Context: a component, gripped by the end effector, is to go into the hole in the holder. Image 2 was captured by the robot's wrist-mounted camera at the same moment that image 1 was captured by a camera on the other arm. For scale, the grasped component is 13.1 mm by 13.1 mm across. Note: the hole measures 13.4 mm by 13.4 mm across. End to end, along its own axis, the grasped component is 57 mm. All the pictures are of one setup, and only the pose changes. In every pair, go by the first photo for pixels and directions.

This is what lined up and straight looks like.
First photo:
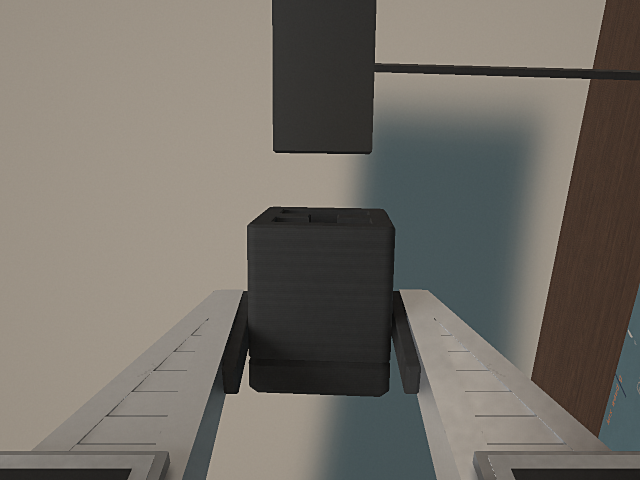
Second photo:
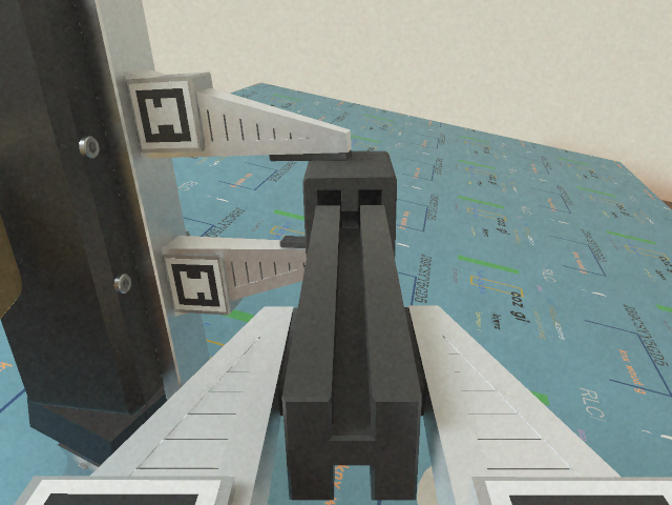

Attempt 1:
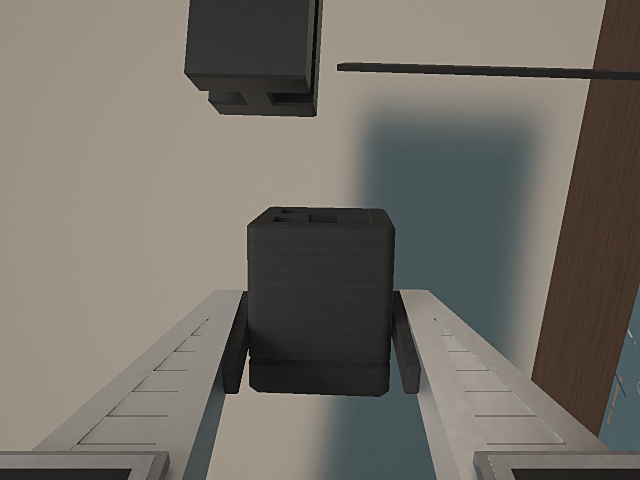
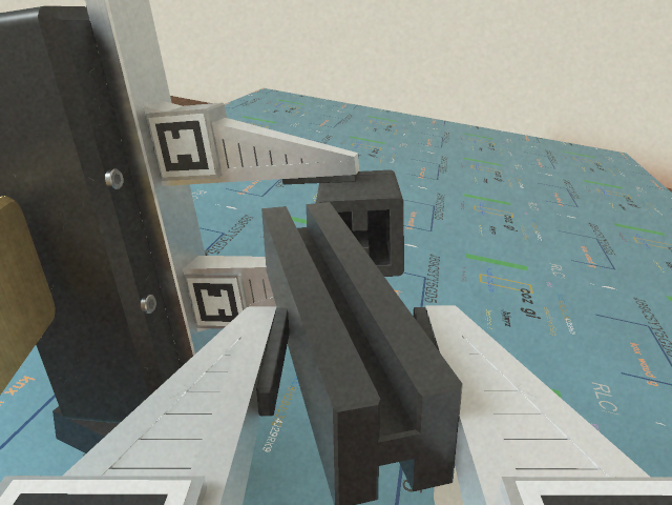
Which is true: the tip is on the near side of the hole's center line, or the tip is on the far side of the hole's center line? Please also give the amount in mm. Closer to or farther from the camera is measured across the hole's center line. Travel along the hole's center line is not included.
near side, 11.6 mm
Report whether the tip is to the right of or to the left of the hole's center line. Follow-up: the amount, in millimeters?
left, 8.9 mm
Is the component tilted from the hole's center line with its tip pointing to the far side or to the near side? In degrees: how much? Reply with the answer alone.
near side, 15 degrees
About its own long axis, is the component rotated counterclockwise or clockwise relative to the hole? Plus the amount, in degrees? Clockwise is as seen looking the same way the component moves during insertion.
clockwise, 2 degrees
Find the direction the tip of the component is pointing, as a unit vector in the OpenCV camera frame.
[-0.05, 1.00, -0.08]

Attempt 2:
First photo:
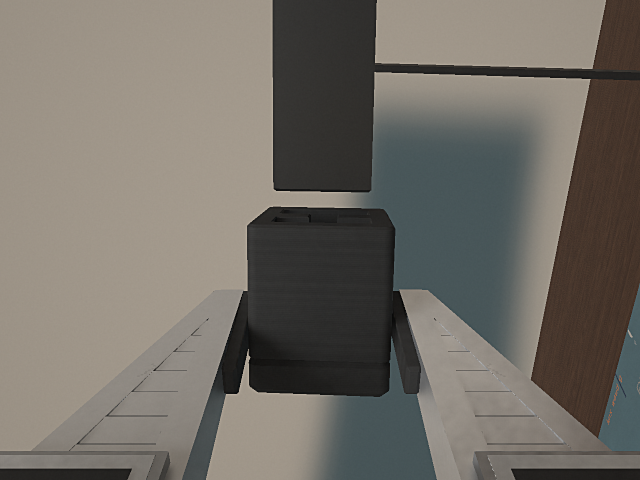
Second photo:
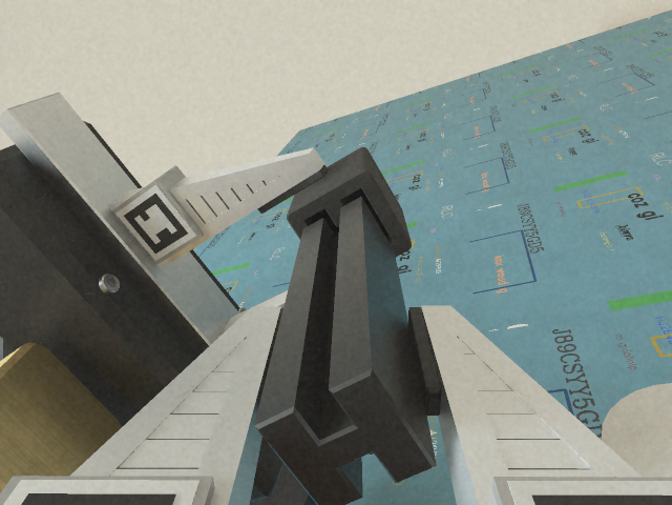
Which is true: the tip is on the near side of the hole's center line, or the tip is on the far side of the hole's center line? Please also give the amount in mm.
near side, 0.1 mm
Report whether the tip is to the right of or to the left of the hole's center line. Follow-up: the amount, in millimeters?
0.0 mm
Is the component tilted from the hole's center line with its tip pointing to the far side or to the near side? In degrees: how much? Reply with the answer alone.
0 degrees
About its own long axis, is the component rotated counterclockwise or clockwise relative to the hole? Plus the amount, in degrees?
0 degrees
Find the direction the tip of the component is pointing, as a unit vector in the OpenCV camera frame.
[-0.01, 0.98, 0.17]
